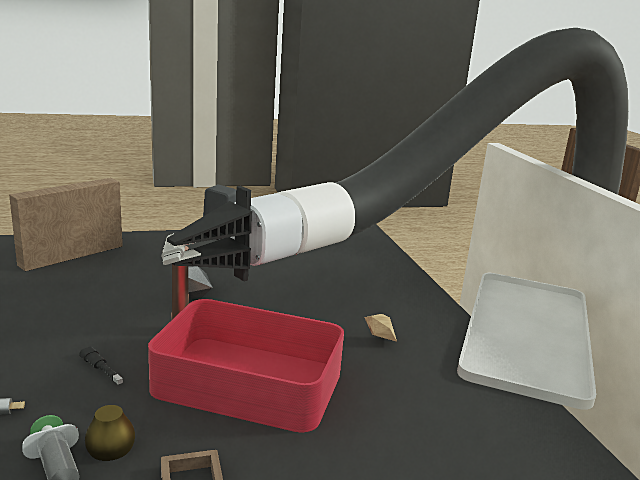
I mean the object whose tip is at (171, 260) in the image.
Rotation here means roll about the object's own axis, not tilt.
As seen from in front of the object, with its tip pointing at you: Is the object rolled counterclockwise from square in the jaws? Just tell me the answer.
yes
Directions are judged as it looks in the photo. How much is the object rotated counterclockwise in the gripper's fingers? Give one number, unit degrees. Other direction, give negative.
19
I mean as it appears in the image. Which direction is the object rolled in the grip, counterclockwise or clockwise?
counterclockwise
